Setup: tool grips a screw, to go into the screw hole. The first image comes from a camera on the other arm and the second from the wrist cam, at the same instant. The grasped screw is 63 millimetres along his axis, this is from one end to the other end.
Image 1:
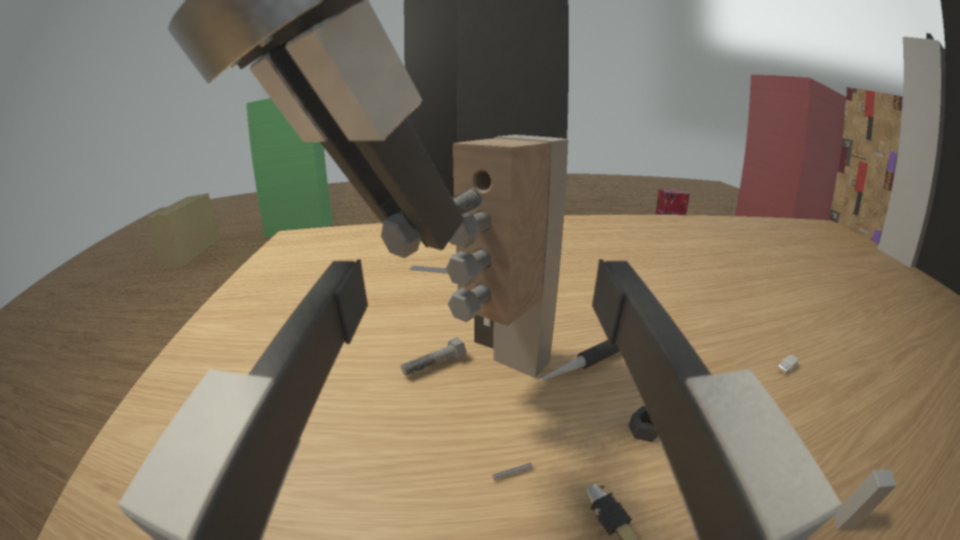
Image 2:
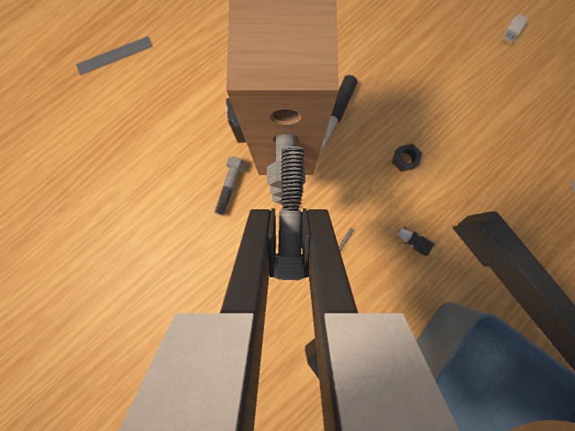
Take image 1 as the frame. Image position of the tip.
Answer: [474, 197]

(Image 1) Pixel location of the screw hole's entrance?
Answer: [482, 181]

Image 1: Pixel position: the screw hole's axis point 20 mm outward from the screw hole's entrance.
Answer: [461, 186]

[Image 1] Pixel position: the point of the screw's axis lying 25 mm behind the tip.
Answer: [445, 212]

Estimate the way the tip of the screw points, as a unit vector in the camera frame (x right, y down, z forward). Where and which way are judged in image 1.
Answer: [0.62, -0.45, 0.64]

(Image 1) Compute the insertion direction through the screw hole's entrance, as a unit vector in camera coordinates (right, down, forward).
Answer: [0.60, -0.34, 0.72]

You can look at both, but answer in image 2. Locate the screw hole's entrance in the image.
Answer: [285, 117]

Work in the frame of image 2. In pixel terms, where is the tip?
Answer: [293, 148]

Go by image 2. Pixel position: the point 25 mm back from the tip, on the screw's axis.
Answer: [291, 199]

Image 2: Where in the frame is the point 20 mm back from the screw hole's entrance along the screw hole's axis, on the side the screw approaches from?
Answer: [285, 158]

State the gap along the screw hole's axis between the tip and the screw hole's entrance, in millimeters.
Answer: 12.7 mm

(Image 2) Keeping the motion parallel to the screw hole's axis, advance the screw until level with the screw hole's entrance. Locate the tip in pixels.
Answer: [293, 124]

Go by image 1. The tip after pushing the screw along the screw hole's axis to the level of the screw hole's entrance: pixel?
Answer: [486, 193]

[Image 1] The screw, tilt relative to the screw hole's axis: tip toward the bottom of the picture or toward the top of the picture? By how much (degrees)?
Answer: up, 6.6°

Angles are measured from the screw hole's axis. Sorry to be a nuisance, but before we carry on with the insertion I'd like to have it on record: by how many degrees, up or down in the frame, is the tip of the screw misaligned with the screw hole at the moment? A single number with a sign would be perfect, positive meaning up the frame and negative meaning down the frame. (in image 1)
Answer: +6.6°

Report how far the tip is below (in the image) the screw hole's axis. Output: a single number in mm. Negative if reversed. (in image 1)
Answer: 8.4

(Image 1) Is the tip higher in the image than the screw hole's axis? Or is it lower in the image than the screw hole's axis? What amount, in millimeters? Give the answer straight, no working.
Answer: lower, 8.4 mm

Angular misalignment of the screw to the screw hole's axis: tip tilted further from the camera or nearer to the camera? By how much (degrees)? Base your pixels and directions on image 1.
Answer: nearer, 4.3°

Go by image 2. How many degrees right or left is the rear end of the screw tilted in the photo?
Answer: 1.8° left.
